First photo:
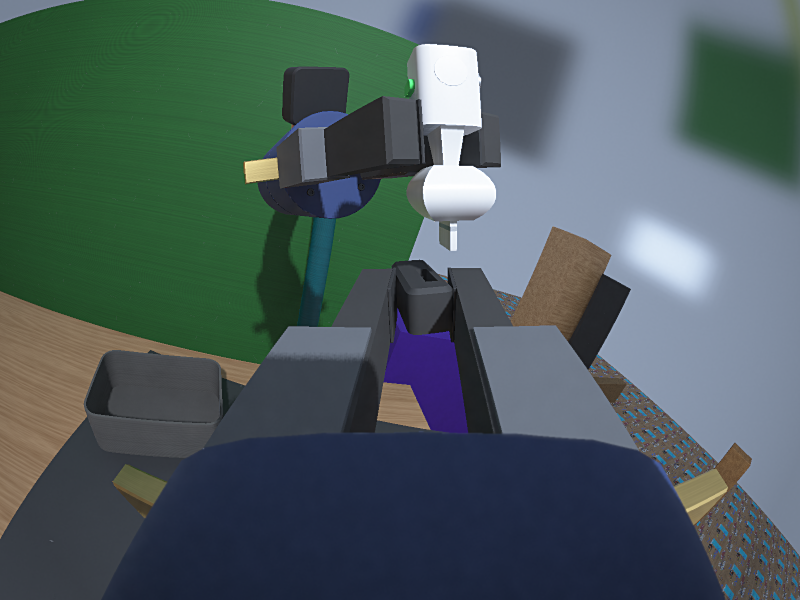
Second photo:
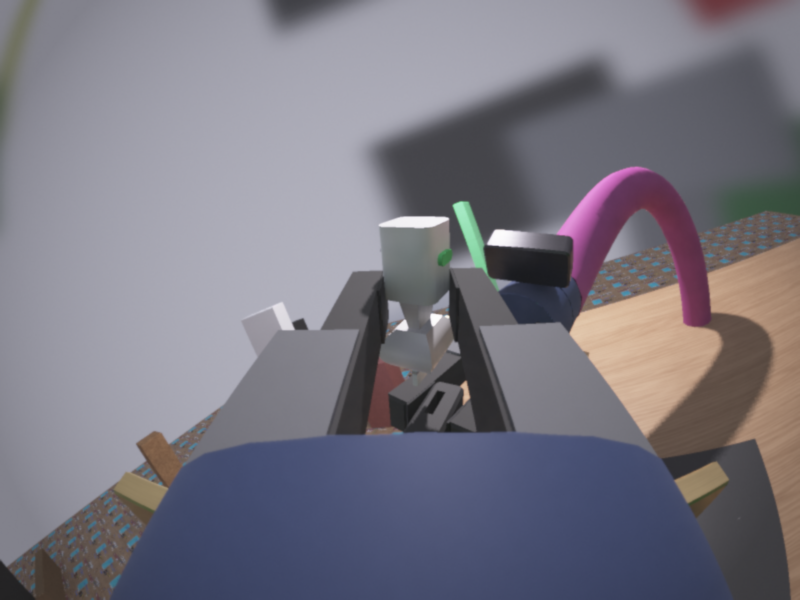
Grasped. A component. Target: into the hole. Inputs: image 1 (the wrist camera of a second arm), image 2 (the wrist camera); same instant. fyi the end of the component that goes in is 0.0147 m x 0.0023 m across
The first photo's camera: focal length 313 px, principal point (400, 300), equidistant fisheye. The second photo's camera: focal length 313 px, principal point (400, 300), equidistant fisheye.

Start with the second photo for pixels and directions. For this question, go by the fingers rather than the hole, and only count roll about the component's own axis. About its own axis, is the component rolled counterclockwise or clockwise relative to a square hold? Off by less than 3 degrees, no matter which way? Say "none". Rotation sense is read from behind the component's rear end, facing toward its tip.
clockwise
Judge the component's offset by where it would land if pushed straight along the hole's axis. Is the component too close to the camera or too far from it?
Too far
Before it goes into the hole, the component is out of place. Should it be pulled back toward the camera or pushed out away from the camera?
Pulled back
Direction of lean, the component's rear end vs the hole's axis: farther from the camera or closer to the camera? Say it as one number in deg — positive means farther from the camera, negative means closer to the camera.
0
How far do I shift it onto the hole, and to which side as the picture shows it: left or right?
6 mm to the right
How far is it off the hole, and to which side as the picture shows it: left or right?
6 mm to the left
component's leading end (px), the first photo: (447, 247)
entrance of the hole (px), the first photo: (426, 274)
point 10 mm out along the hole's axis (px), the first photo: (425, 248)
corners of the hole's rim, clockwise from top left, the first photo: (415, 269), (426, 268), (437, 280), (425, 281)
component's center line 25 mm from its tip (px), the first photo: (446, 177)
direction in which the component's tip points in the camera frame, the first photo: [0.04, 0.94, 0.35]
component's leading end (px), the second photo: (422, 377)
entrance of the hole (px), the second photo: (435, 401)
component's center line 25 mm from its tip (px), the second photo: (420, 329)
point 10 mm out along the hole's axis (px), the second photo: (435, 385)
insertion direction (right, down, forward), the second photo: [0.07, 0.92, 0.39]
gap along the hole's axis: 11 mm
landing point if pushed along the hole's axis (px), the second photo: (422, 394)
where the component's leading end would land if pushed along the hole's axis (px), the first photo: (447, 275)
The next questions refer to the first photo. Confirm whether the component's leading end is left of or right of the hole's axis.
right
